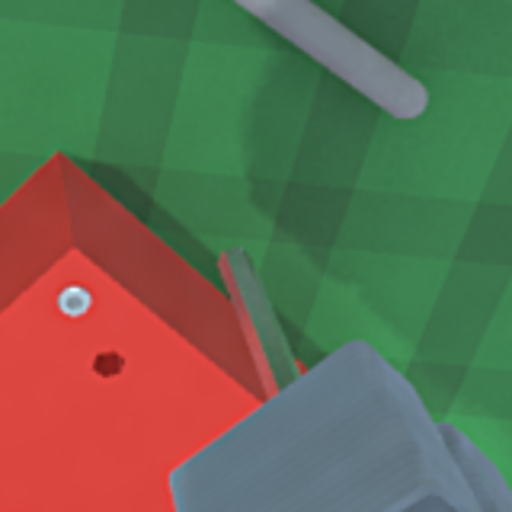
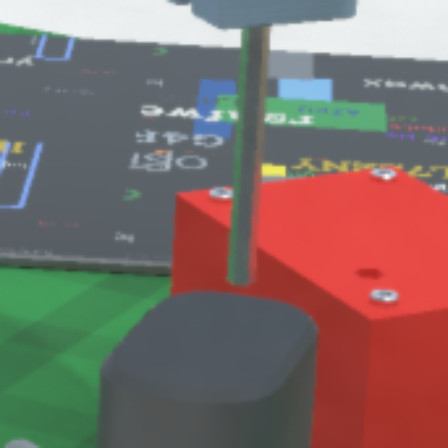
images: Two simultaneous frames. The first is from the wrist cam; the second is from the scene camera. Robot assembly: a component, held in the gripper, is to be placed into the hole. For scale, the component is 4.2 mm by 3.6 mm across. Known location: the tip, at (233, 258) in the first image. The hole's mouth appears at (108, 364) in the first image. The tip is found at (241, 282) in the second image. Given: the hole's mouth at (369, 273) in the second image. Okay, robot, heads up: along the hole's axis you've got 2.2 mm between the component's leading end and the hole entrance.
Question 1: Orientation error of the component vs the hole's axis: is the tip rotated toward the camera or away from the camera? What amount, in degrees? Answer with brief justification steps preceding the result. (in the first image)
If it were straight, the component would be seen about 33° from end-on
It's seen about 33° from end-on
Its rear end leans 33 - 33 = 0°
Answer: 0°

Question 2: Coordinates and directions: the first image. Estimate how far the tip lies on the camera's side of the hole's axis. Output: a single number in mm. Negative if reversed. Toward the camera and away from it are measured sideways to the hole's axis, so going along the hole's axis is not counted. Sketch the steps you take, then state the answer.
The first image: tip at (233, 258), hole at (108, 364)
The second image: tip at (241, 282), hole at (369, 273)
Let g be the gap along the axis, d the offset away from the first image's camera, and s the offset to the right in the first image
s ≈ 19.7 mm
In the first image it looks -10.6 mm out along the axis: 0.59 g + 0.8 d - 0.09 s = -10.6
In the second image it looks -2.6 mm out along the axis: 0.94 g + 0.34 d - 0.02 s = -2.6
Solving: g = 2.2 mm, d = -12.7 mm
Answer: 12.7

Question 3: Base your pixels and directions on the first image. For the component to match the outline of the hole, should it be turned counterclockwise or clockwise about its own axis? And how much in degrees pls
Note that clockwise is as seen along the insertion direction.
Unclear from this view: probably between 15° clockwise and 16° counterclockwise. I'd look again from closer, or from another side.

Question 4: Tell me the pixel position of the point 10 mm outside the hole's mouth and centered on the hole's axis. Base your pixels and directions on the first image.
(116, 408)

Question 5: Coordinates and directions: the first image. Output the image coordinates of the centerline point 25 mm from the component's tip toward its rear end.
(279, 372)

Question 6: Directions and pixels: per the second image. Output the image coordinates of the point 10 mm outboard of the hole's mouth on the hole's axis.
(373, 211)

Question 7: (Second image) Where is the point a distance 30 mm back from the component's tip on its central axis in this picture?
(252, 86)

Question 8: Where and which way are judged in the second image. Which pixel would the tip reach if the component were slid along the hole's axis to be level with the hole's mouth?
(240, 296)

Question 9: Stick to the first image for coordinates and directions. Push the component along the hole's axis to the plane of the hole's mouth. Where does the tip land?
(230, 249)

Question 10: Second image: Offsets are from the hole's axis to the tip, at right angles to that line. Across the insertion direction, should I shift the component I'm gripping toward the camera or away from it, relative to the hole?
I should shift it away from the camera.

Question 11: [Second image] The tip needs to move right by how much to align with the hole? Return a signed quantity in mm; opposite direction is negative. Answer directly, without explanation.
19.1

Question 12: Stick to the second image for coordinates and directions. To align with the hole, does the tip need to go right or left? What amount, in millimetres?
Right, 19.1 mm
